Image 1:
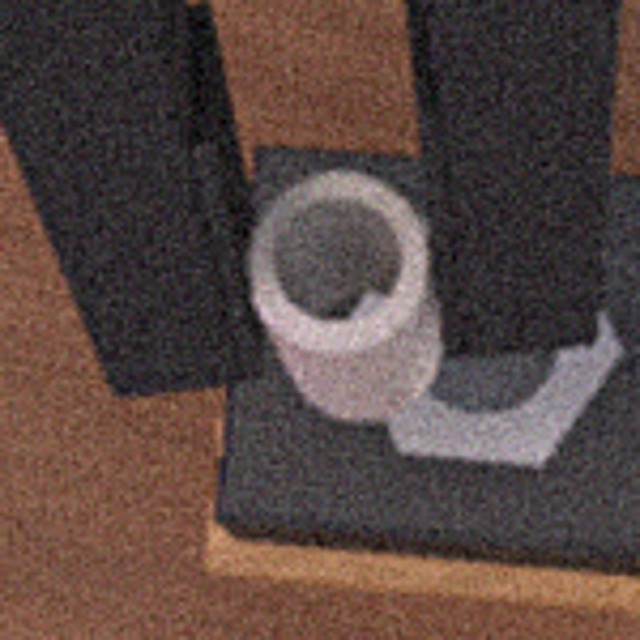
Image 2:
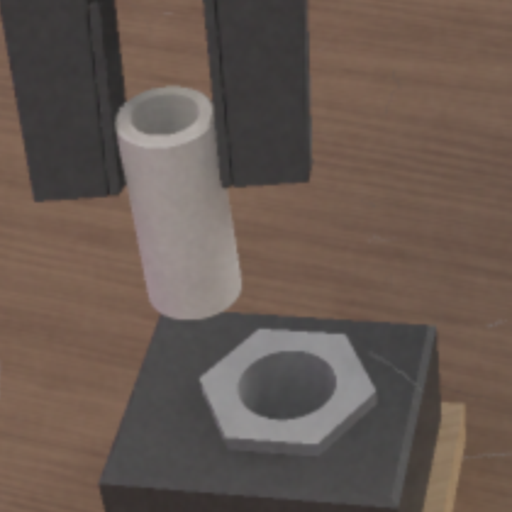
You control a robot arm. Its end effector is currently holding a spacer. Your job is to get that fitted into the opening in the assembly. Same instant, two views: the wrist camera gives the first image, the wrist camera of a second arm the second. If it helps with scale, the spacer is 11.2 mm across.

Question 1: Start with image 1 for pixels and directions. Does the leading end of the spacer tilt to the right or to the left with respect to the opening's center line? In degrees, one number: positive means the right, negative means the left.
0

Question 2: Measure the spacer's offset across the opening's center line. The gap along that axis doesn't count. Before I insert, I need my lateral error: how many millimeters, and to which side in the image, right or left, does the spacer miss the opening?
9 mm, left

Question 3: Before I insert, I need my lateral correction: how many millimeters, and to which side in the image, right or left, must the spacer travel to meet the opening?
9 mm, right

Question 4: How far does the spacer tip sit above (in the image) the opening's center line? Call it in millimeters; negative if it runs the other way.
-5

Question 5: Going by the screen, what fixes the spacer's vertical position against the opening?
Bring it higher

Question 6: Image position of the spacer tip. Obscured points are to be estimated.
(363, 345)

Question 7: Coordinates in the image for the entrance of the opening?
(482, 338)

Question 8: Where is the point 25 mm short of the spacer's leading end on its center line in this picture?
(338, 262)

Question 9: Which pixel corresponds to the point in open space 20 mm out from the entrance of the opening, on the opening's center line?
(482, 283)

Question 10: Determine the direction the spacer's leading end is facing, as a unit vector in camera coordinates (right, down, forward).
[0.03, 0.05, 1.00]

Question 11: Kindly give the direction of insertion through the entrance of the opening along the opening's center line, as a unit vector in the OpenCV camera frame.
[0.03, 0.05, 1.00]

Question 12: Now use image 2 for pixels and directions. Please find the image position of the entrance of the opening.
(287, 384)

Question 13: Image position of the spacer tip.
(195, 288)

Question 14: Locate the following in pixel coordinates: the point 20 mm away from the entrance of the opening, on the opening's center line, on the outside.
(271, 267)

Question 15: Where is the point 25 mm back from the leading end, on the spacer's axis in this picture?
(165, 119)

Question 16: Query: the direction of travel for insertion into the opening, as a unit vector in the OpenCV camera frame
[0.07, 0.72, 0.69]

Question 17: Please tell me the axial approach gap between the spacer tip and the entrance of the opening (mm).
21 mm

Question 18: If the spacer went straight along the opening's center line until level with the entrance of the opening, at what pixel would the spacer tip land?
(216, 410)

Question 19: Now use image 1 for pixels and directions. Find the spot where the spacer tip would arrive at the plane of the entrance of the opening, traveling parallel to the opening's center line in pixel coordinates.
(378, 395)
